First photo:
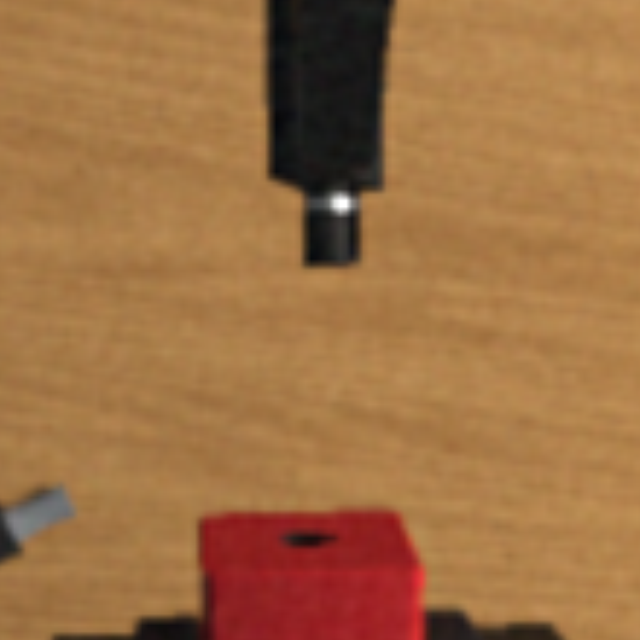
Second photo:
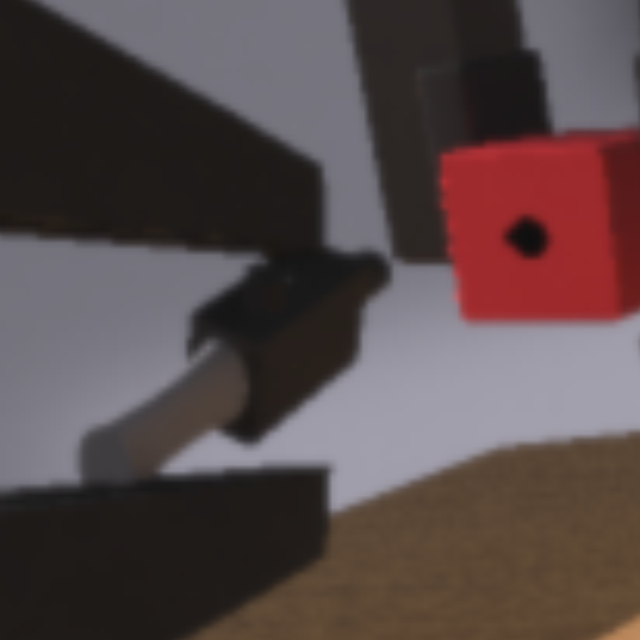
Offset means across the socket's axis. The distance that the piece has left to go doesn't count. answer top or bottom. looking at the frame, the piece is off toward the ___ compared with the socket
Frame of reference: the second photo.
top
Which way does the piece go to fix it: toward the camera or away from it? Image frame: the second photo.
Toward the camera, 1.3 mm.
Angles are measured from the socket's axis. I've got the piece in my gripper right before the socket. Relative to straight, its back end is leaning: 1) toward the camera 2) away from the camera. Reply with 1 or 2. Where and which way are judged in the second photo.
2
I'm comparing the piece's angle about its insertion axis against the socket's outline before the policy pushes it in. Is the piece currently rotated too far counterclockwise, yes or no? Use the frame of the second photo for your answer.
No.
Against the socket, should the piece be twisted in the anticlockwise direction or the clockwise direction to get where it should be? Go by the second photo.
anticlockwise
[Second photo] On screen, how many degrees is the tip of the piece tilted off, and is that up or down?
14°, up
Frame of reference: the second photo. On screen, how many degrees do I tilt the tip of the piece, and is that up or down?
14°, down
